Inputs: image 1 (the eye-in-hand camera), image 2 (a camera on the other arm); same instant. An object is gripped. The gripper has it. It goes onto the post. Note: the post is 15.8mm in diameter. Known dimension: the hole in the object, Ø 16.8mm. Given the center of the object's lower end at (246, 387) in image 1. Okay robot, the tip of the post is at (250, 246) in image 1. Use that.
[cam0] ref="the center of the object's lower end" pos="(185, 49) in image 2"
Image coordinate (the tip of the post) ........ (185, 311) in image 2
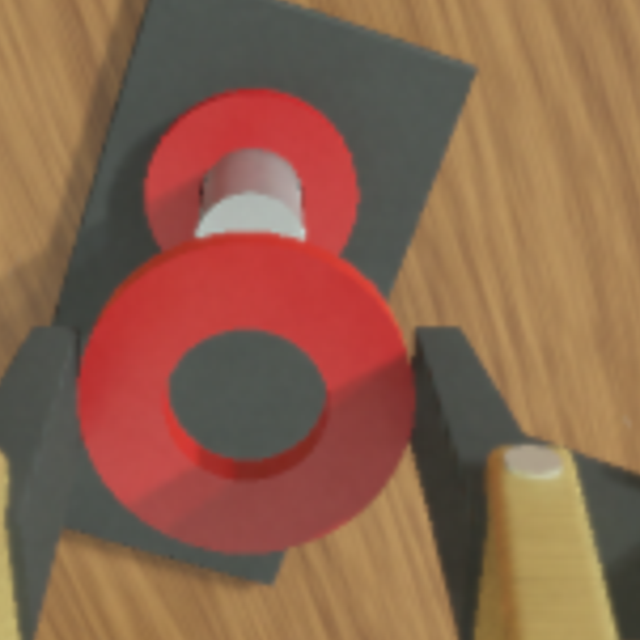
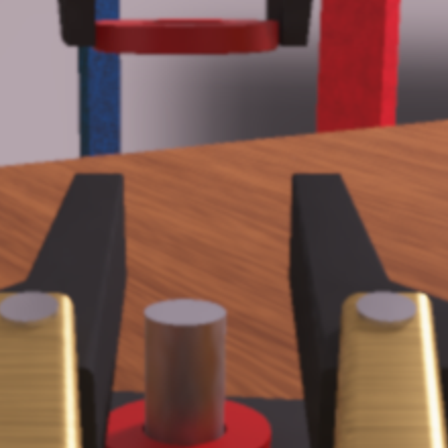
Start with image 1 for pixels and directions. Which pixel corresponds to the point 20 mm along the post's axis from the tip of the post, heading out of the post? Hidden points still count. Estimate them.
(249, 296)
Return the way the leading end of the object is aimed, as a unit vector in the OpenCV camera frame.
[0.01, -0.39, 0.92]
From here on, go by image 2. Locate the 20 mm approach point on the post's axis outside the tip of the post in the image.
(185, 211)
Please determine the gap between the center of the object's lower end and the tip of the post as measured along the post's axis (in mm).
50.5 mm
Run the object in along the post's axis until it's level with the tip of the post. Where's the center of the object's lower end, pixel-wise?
(183, 309)
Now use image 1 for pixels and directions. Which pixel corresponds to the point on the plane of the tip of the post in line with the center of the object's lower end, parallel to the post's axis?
(250, 236)
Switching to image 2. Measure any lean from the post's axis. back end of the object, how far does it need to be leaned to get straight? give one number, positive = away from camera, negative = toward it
-3°
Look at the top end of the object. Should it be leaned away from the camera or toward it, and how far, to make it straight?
Toward the camera, 3 degrees
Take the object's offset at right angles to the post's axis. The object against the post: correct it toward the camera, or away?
toward the camera
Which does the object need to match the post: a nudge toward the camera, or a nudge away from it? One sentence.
It needs a nudge toward the camera.
